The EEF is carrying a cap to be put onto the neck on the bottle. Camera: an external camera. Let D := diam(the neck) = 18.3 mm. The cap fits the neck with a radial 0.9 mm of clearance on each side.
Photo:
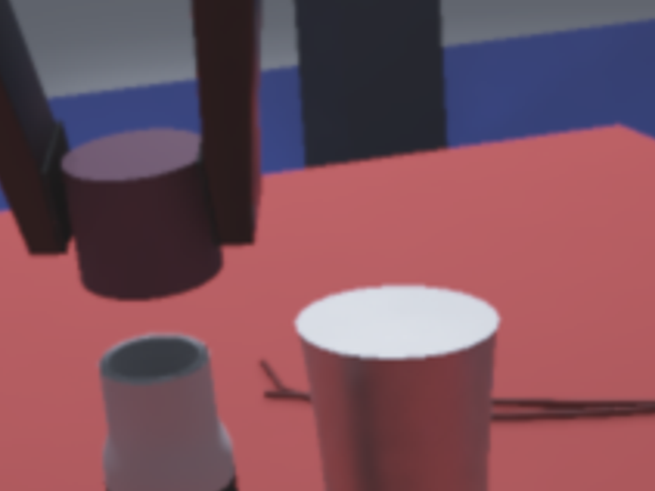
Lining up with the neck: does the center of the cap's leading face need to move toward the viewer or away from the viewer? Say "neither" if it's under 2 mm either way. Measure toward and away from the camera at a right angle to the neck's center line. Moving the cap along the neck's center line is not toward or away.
Toward

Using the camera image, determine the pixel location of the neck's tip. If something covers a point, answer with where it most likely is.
(153, 356)

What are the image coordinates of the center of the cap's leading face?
(152, 271)

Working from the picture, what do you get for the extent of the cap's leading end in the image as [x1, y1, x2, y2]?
[80, 243, 223, 302]

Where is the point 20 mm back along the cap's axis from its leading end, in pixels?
(135, 158)

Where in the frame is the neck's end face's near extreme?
(156, 381)

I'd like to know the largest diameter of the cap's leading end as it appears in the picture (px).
145 px

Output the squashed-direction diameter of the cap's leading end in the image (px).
56 px

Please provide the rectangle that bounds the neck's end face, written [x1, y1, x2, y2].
[97, 332, 209, 382]

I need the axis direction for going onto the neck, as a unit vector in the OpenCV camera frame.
[0.14, 0.96, 0.26]

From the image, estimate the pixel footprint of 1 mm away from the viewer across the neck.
2.7

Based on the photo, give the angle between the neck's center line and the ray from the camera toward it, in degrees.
65°

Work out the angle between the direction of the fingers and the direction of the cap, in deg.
16°

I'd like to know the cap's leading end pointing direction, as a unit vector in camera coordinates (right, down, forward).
[0.15, 0.95, 0.26]

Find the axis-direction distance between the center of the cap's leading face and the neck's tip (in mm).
11.5 mm

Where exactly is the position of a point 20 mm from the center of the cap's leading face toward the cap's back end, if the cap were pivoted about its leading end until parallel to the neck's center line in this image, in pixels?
(136, 157)

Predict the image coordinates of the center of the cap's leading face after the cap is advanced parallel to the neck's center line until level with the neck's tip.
(160, 335)
